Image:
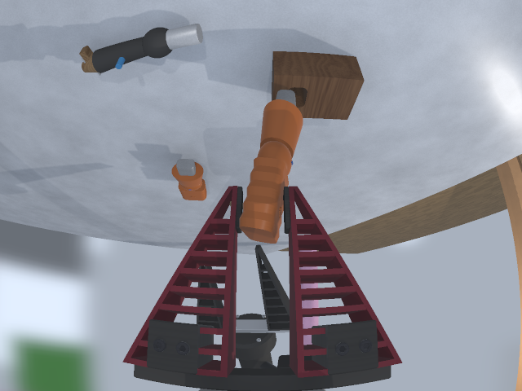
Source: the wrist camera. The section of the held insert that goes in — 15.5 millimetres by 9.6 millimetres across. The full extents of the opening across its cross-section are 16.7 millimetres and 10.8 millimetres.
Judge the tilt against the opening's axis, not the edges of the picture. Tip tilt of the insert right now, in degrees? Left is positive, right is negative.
-11.4°
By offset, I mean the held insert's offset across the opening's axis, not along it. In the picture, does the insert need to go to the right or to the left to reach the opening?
It needs to go to the right.
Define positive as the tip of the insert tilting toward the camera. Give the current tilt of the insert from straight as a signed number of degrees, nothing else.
-2.1
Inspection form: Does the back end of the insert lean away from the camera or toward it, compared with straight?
The back end leans 2.1° toward the camera.
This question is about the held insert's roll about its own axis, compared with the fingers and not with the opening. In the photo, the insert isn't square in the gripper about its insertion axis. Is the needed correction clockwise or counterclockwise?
Clockwise
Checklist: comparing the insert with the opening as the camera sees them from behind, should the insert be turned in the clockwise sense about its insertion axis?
Yes
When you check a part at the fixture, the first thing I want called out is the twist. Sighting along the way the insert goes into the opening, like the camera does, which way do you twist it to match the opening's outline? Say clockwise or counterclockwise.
clockwise
